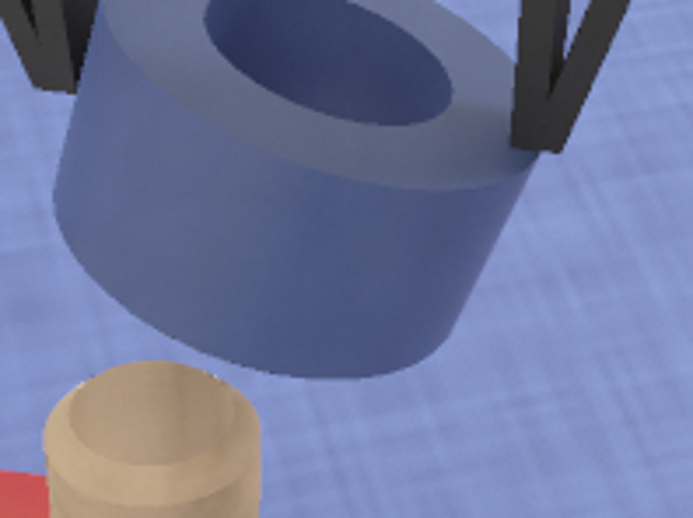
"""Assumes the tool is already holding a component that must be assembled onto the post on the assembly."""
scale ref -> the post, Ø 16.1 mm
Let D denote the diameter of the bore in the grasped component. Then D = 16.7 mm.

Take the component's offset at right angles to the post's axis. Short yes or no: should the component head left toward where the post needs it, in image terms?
Yes

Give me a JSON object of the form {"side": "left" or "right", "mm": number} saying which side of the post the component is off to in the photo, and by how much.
{"side": "right", "mm": 7.9}

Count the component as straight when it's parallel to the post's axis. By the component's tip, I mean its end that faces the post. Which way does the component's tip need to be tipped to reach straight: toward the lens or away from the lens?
Toward the lens, by 2.1°.

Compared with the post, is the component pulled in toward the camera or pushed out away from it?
Pushed out

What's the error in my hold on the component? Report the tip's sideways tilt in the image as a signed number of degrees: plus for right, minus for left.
-16.0°

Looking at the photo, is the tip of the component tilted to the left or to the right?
To the left.

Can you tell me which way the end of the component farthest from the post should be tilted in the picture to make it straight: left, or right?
Left
